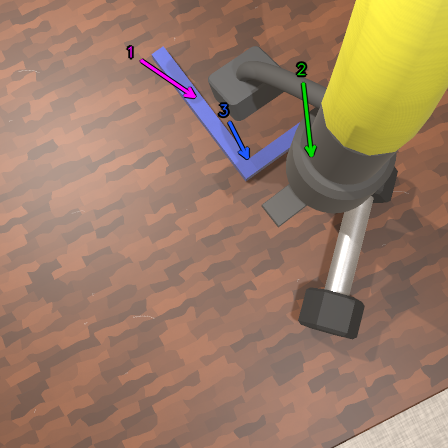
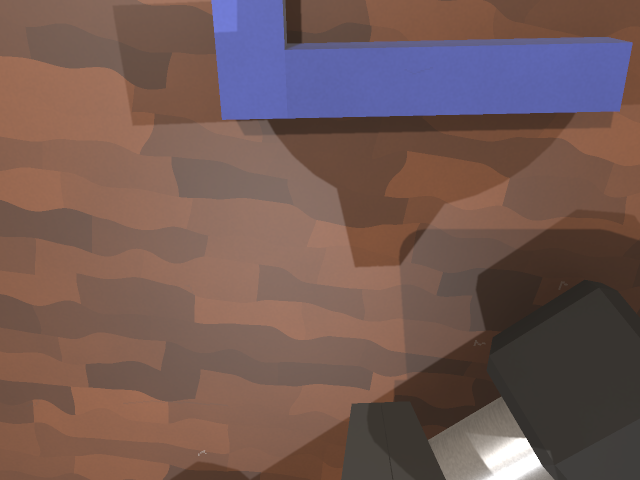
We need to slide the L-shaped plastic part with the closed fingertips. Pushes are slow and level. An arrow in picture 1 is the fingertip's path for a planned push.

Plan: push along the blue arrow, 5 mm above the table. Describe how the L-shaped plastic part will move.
It slides along with almost no turn.
